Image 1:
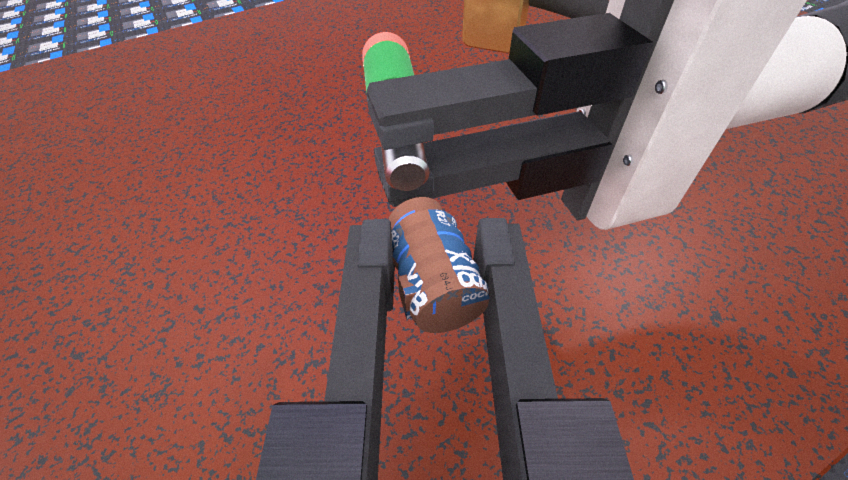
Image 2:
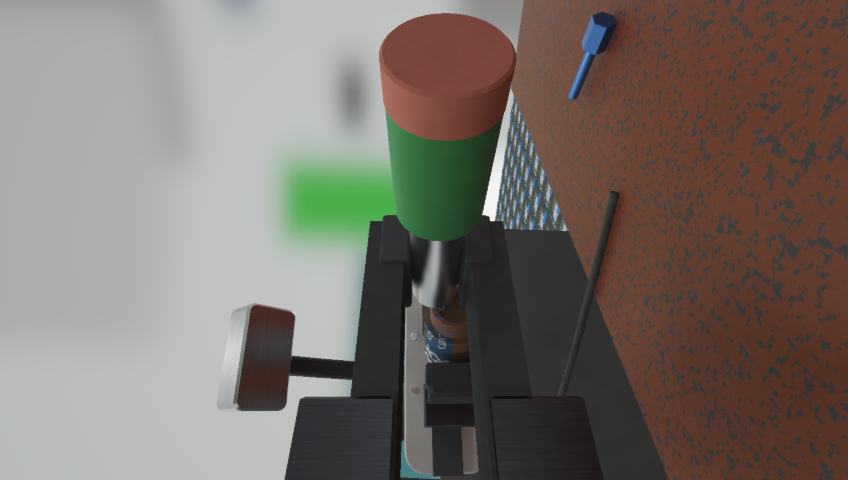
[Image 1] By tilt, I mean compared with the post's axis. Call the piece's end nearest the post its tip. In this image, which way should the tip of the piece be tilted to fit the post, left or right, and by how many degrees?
Right, 9 degrees
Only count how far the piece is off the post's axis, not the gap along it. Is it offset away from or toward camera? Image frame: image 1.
Away
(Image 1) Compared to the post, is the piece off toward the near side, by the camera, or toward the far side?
Toward the far side, 8.8 mm.
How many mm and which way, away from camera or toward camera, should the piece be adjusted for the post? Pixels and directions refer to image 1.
8.8 mm toward the camera.
